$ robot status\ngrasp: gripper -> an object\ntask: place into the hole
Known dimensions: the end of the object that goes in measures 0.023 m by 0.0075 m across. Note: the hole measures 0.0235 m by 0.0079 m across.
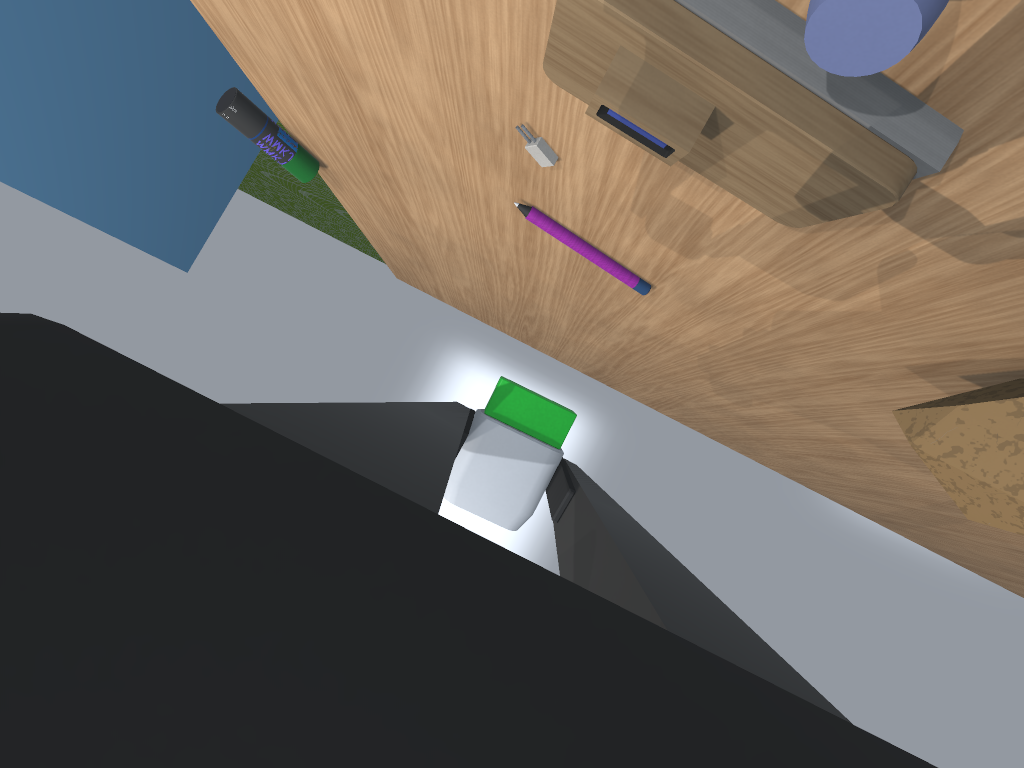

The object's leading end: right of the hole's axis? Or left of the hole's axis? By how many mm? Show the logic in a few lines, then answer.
Tip at x=538, y=394, hole at x=635, y=132
Gap along the axis ≈ 75.4 mm
Pushed straight in, it lands at x=682, y=139
Its miss has a component of 44.4 px right
Scale that way ≈ 3.77 px/mm
Offset = 44.4 / 3.77 = 11.8 mm
Answer: 11.8 mm right
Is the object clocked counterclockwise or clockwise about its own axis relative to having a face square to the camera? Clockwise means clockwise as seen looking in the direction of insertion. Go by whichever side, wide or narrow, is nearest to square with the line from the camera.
Clockwise
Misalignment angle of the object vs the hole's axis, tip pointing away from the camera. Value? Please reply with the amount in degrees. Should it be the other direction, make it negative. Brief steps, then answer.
Tip at x=538, y=394
30 mm back along its center line: x=490, y=490
If it were straight, that would be at x=487, y=486
The difference has a component of 1.7 px towards the camera
At about 1.2 px/mm, that's 1.7 / 1.2 = 1.4 mm
Its back end leans asin(1.4 / 30) = 3° that way, so its tip points away from the camera
Answer: 3
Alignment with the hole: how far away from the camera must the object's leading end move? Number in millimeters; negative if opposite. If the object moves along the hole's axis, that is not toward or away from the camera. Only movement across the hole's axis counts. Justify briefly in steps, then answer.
Tip at x=538, y=394, hole at x=635, y=132
Gap along the axis ≈ 75.4 mm
Pushed straight in, it lands at x=682, y=139
Its miss has a component of 16.4 px towards the camera
Scale that way ≈ 1.71 px/mm
Offset = 16.4 / 1.71 = 9.6 mm
Answer: 9.6
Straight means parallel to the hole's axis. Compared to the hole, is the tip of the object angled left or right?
Left.
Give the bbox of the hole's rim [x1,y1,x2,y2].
[595, 103, 676, 158]
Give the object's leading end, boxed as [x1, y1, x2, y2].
[500, 375, 577, 415]
